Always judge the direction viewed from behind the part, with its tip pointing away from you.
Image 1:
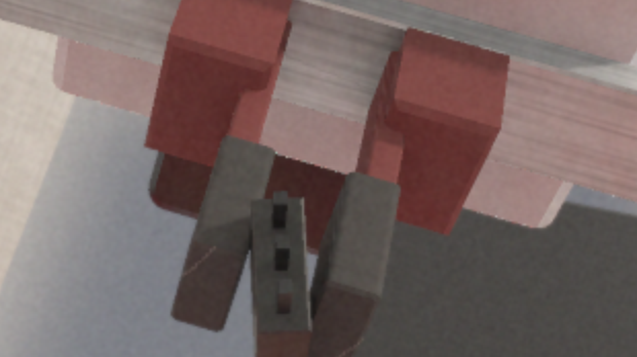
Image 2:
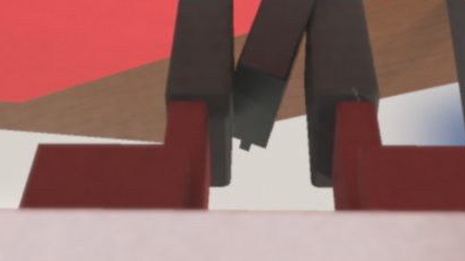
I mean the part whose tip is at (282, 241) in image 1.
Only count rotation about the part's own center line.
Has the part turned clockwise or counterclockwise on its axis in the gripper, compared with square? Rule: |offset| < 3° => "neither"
Clockwise
